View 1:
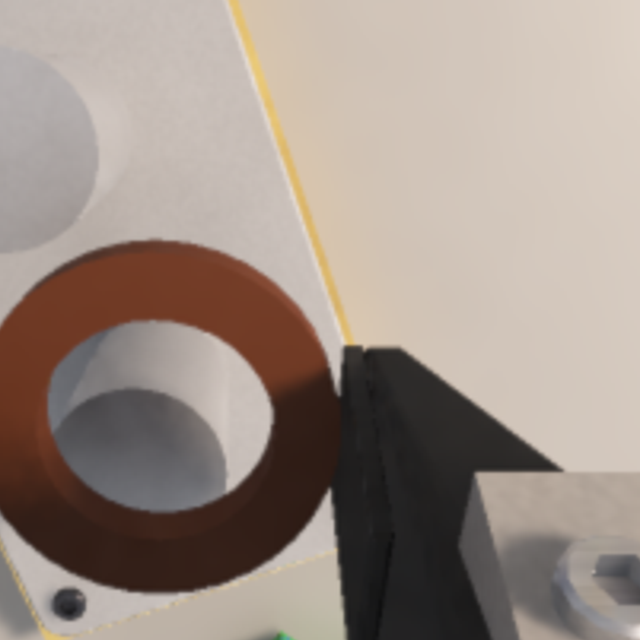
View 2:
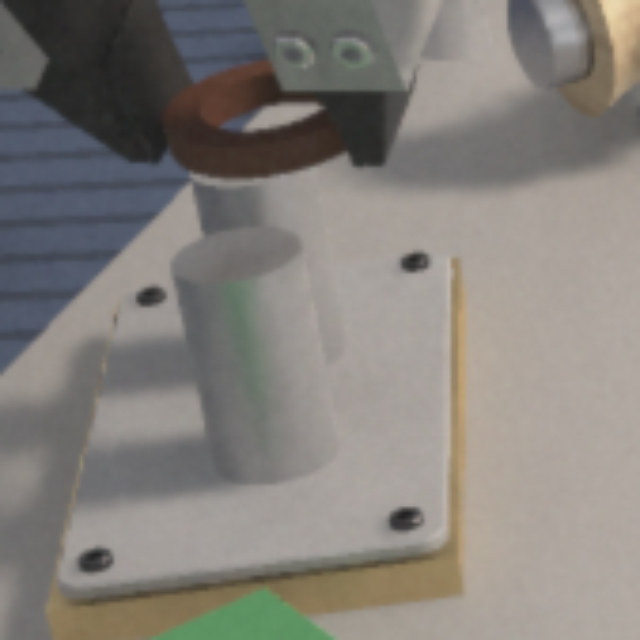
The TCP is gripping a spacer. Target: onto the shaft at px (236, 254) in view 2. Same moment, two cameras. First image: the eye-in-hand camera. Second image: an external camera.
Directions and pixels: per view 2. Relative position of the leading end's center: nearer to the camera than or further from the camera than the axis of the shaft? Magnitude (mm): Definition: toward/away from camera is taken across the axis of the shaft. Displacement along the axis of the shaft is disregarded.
further, 8 mm

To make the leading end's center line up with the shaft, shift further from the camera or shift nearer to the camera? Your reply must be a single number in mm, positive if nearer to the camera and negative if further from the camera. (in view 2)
8

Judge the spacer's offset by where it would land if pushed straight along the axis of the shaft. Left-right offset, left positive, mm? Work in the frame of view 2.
-9 mm

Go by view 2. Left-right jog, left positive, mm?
9 mm

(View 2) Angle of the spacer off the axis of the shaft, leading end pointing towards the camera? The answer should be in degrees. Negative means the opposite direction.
-2

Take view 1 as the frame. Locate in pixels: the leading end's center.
(160, 411)

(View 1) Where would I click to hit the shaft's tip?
(135, 475)

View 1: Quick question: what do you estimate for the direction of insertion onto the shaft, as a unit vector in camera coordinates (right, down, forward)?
[-0.01, -0.31, 0.95]

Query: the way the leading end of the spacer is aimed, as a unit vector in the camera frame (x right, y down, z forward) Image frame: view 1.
[-0.01, -0.35, 0.94]

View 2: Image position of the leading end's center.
(274, 132)

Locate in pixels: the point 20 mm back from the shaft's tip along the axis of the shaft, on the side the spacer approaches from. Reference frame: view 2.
(209, 121)

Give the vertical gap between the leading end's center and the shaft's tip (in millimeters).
14 mm

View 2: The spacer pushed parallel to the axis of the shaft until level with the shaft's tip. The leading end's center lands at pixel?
(292, 220)

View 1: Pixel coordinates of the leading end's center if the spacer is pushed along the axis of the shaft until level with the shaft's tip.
(170, 367)
